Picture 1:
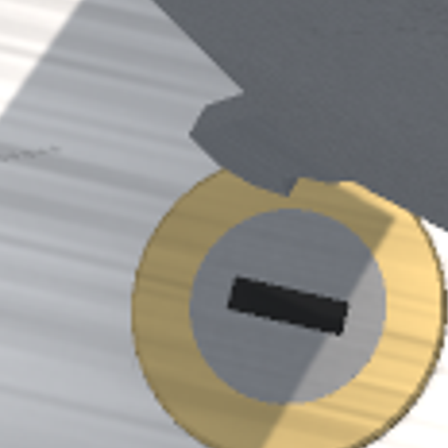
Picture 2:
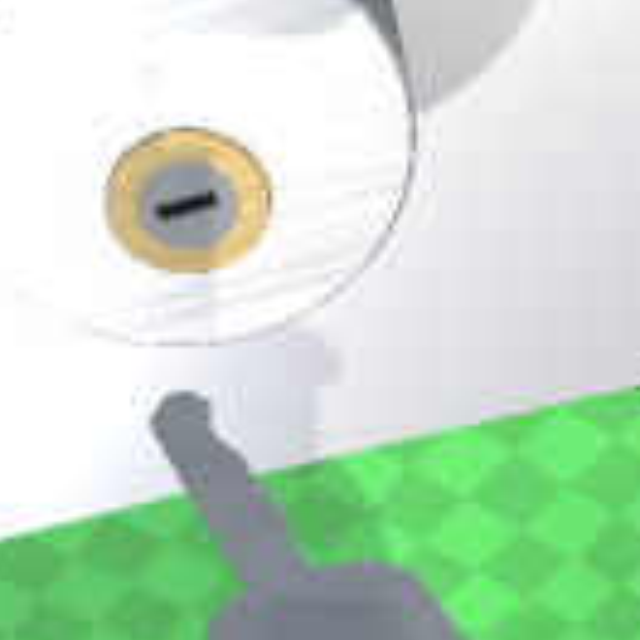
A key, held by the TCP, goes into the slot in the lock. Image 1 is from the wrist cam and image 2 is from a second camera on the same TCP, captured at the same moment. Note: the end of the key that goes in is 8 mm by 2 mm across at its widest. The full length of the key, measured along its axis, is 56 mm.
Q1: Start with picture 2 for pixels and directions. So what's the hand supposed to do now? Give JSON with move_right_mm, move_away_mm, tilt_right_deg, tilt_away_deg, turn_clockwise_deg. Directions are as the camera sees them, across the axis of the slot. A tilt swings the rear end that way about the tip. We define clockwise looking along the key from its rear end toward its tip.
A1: {"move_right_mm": -0.4, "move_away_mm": 0.8, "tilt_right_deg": -21, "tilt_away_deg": 4, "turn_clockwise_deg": -15}
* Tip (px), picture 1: [242, 159]
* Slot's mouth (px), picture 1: [288, 305]
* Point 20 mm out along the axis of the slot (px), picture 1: [264, 248]
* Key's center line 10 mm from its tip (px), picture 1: [285, 148]
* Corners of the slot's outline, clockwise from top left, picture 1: [235, 275], [350, 302], [341, 336], [226, 309]
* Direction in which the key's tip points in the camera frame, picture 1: [-0.31, 0.15, 0.94]
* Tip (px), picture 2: [176, 400]
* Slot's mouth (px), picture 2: [186, 205]
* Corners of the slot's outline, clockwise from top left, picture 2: [154, 206], [213, 190], [219, 205], [160, 221]
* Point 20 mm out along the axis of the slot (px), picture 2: [180, 286]
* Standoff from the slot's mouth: 44.1 mm
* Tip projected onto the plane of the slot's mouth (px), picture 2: [189, 201]
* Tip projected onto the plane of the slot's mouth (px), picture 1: [298, 300]
